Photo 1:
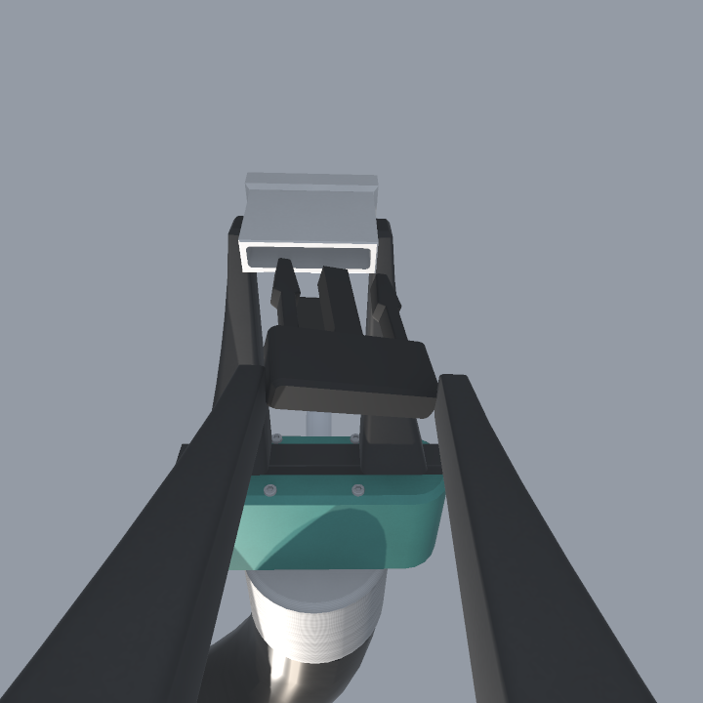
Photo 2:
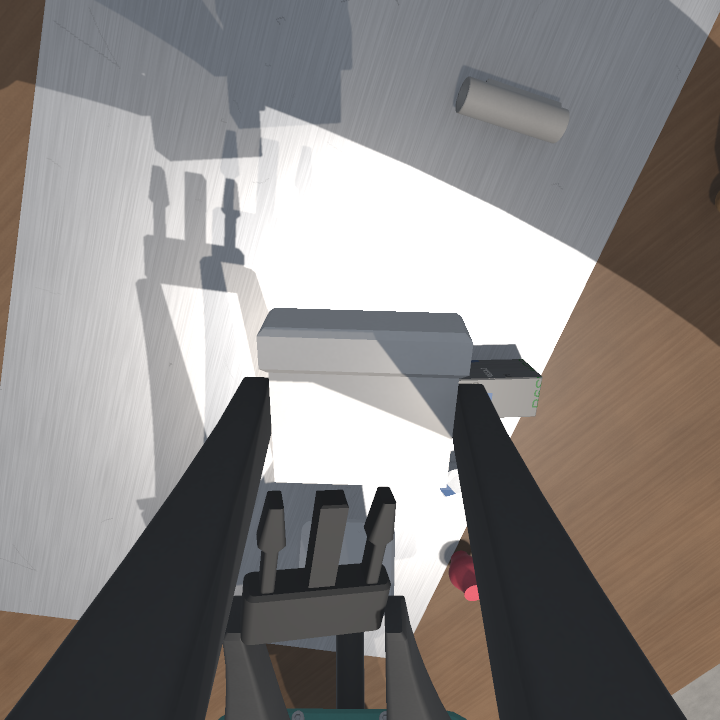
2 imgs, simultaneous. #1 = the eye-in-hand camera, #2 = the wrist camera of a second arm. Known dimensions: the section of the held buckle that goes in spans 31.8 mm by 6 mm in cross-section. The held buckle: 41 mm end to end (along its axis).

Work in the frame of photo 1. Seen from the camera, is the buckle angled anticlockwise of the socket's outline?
No

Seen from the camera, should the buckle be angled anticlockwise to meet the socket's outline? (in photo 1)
Yes

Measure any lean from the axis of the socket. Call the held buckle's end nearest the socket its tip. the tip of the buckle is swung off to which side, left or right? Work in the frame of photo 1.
left

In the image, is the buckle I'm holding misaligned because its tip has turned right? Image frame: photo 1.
No

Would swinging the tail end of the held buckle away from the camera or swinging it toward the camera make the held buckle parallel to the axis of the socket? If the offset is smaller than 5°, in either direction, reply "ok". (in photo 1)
ok

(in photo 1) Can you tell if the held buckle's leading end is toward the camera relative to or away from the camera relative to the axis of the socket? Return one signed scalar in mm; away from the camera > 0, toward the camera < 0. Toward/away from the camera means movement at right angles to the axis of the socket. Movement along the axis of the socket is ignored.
0

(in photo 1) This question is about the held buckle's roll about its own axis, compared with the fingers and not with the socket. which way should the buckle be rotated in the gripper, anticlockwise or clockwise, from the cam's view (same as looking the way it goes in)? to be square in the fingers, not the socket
anticlockwise
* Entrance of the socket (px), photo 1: (309, 258)
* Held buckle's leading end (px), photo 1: (332, 275)
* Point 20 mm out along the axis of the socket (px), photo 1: (306, 307)
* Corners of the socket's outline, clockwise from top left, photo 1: (245, 246), (371, 248), (370, 269), (248, 267)
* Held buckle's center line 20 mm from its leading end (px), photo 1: (342, 329)
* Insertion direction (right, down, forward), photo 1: [-0.02, -0.71, 0.70]
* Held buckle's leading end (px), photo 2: (332, 497)
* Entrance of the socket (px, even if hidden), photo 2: (360, 471)
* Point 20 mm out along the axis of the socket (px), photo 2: (358, 541)
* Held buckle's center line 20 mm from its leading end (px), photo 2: (321, 563)
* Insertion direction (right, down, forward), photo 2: [0.02, -0.90, -0.43]
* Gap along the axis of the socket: 7 mm
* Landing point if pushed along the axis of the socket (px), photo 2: (332, 471)
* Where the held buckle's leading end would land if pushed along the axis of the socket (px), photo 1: (332, 259)

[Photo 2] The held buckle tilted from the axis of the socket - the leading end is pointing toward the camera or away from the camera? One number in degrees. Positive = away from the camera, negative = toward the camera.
0

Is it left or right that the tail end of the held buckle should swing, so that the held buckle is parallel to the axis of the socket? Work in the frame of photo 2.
Right

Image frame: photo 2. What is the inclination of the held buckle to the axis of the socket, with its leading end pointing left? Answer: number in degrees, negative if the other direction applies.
-7
